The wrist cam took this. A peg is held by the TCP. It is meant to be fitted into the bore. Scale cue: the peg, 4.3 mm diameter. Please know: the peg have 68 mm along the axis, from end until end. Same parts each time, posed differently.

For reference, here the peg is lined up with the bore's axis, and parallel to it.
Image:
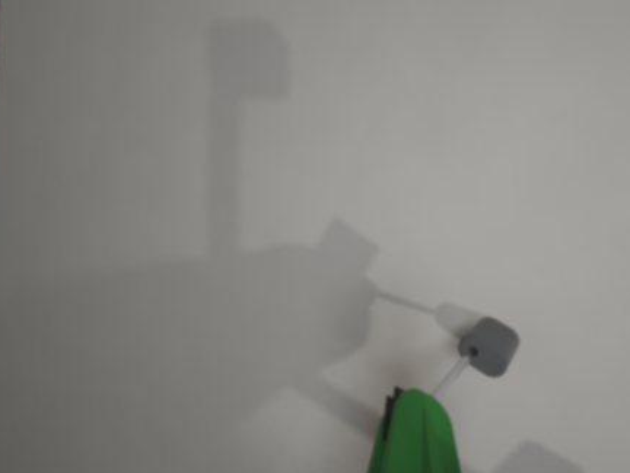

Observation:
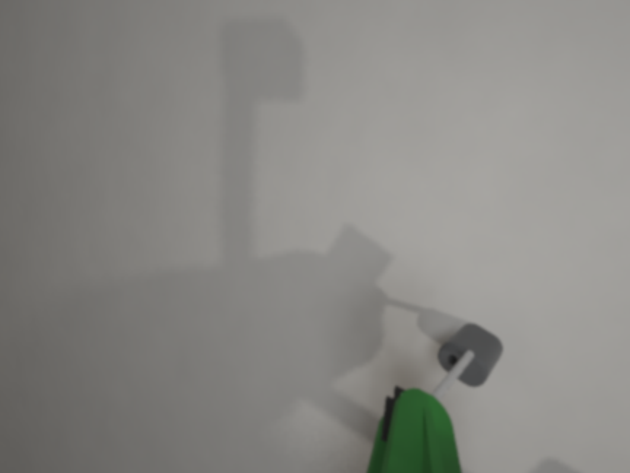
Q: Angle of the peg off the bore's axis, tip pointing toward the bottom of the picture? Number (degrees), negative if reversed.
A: -3
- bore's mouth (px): (452, 360)
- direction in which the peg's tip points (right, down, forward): [0.48, -0.14, 0.86]

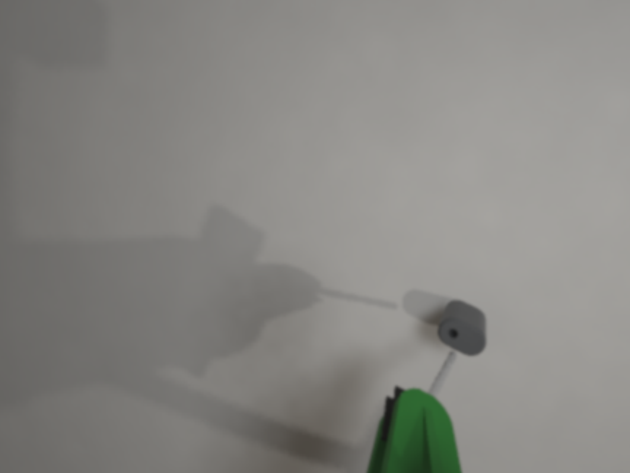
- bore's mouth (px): (452, 333)
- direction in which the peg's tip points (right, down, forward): [0.34, -0.12, 0.93]

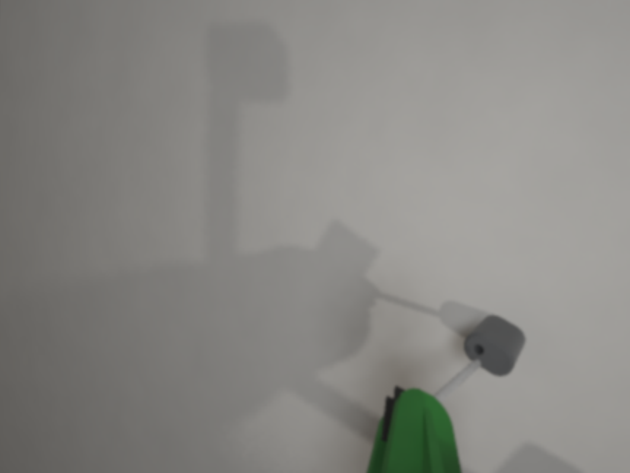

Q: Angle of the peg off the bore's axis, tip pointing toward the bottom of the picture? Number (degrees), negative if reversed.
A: 1
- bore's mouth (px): (478, 349)
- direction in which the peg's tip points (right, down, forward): [0.55, -0.07, 0.83]

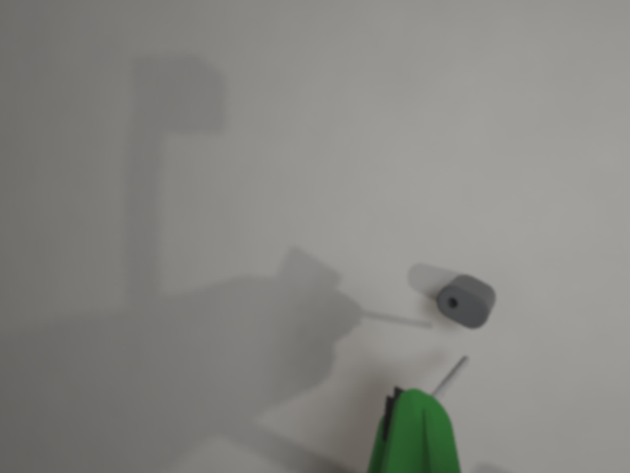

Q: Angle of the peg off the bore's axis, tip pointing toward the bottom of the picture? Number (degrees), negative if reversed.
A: -1
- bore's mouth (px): (451, 303)
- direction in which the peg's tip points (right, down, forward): [0.45, -0.09, 0.89]

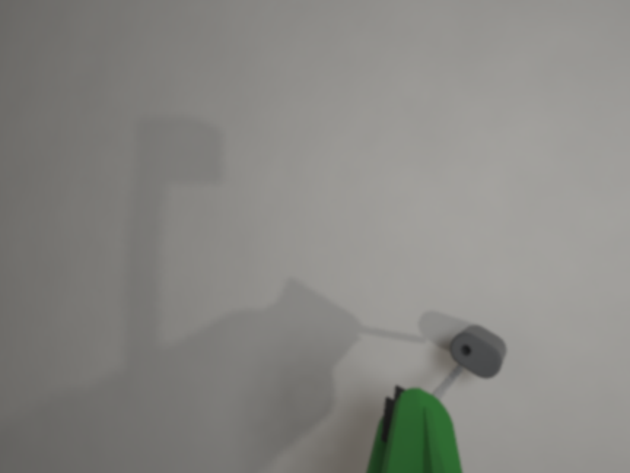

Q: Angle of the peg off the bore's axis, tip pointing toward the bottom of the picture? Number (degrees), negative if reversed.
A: -5
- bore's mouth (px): (465, 350)
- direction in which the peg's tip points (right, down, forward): [0.40, 0.01, 0.92]

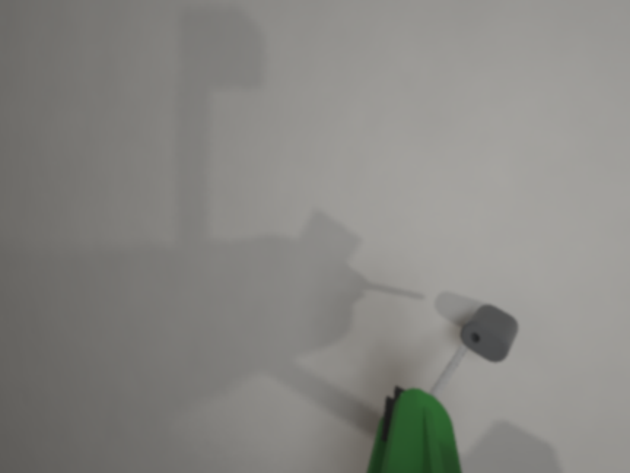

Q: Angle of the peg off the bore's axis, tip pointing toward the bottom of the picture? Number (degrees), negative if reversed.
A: -4
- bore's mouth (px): (474, 337)
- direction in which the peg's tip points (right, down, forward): [0.42, -0.19, 0.89]
